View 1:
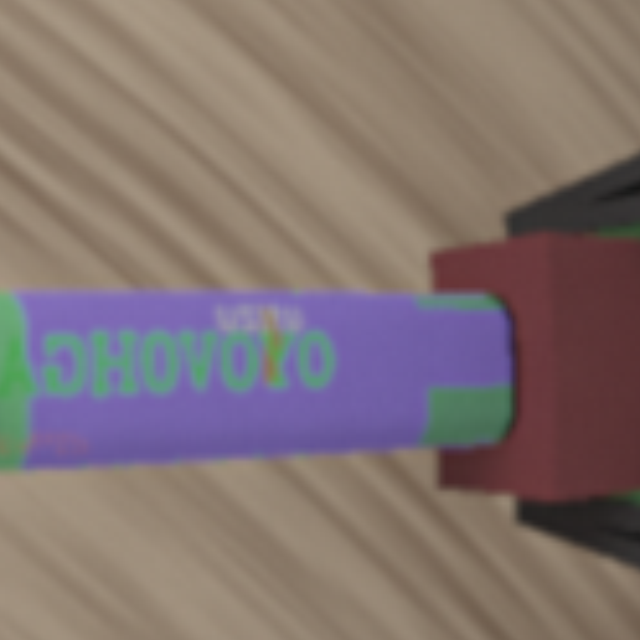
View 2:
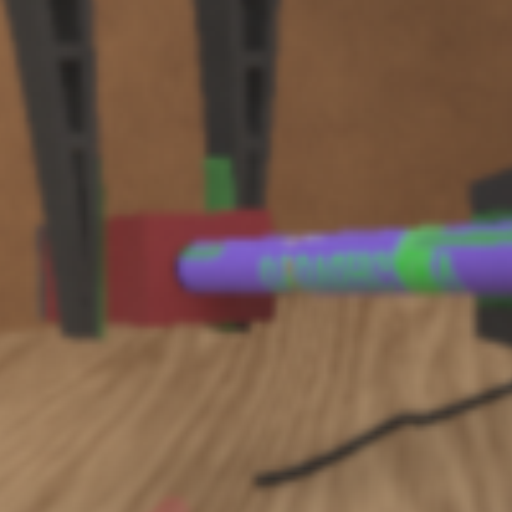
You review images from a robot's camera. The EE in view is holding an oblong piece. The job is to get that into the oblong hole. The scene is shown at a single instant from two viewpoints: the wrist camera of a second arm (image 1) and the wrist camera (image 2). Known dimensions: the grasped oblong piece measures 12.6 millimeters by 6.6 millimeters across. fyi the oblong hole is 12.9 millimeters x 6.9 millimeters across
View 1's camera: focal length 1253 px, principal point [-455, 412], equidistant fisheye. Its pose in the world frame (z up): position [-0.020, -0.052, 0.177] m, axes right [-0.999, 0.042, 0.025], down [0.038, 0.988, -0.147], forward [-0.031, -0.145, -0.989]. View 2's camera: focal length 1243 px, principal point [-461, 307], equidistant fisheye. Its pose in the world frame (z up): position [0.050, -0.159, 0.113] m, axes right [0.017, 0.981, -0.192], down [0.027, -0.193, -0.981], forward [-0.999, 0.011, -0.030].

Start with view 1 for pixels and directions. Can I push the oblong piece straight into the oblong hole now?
Yes. It's lined up and straight, so push it straight in.
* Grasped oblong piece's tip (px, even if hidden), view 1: [490, 369]
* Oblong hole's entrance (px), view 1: [491, 368]
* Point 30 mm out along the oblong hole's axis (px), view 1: [222, 376]
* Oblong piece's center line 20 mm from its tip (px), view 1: [321, 373]
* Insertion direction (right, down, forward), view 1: [1.00, -0.04, 0.05]
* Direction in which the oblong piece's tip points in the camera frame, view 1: [1.00, -0.03, 0.05]
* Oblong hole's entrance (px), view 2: [213, 267]
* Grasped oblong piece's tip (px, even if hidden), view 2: [214, 267]
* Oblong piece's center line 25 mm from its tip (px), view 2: [317, 264]
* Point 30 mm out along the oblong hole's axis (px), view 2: [340, 263]
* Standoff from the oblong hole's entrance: 0.2 mm
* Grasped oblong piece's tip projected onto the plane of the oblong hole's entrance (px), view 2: [213, 267]
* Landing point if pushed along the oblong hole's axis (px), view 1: [491, 369]
